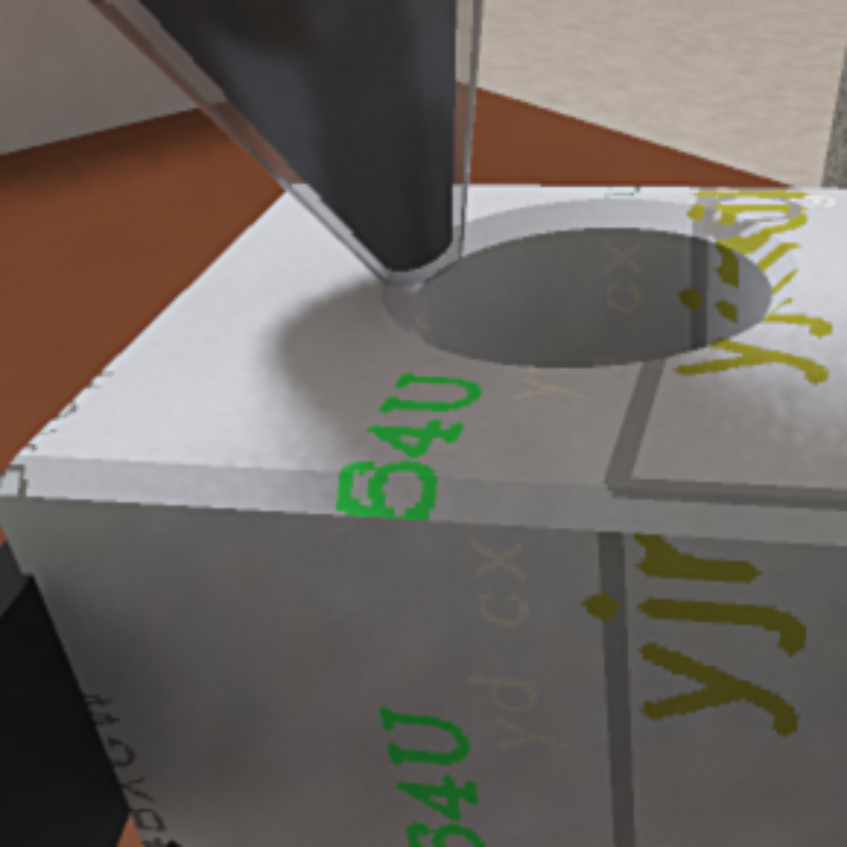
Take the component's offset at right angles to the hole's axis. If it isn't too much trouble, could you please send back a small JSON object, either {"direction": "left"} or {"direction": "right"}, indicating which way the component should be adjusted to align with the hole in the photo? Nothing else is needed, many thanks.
{"direction": "right"}
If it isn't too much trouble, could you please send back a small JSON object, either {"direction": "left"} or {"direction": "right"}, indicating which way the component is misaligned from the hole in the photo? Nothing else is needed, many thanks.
{"direction": "left"}
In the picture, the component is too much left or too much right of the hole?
Too much left
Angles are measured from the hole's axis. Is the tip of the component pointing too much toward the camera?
No
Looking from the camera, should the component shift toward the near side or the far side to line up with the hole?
Near side
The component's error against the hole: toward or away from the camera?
Away
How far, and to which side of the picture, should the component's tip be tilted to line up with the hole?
11.4° to the left
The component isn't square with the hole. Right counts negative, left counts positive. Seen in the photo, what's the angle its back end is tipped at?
11.4°
